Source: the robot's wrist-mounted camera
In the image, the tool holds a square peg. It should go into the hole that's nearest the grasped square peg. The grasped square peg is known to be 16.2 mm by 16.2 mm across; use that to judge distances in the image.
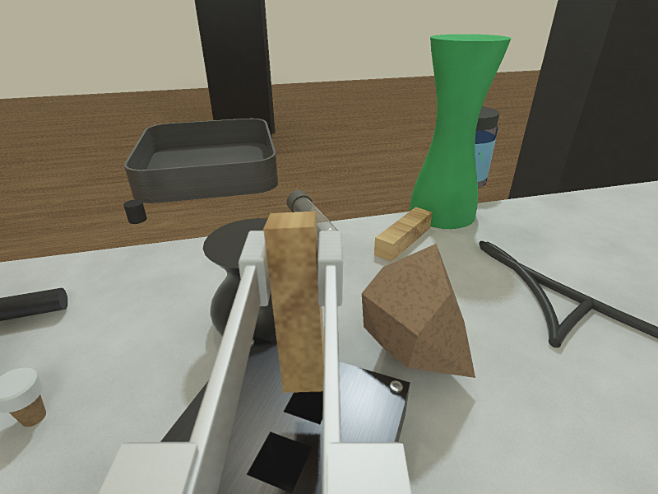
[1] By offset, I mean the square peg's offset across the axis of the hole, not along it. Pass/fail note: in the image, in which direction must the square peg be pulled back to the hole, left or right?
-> Right
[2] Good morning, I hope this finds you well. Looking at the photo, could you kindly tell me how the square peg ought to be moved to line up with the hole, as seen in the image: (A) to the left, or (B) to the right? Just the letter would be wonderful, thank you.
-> B
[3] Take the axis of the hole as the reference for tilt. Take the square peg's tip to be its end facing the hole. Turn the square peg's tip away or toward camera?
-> away
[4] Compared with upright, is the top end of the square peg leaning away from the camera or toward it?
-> away
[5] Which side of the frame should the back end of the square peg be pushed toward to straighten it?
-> Right
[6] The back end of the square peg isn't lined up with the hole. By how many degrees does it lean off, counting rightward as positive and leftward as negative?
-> -2°
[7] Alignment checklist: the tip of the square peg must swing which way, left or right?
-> left
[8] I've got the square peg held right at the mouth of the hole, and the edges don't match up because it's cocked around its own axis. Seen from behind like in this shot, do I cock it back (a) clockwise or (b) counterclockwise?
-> a
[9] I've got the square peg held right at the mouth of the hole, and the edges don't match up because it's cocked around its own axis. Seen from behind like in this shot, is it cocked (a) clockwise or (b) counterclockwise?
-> b
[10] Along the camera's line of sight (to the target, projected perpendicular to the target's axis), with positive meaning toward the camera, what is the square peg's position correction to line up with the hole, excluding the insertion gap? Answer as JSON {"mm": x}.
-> {"mm": -5.8}
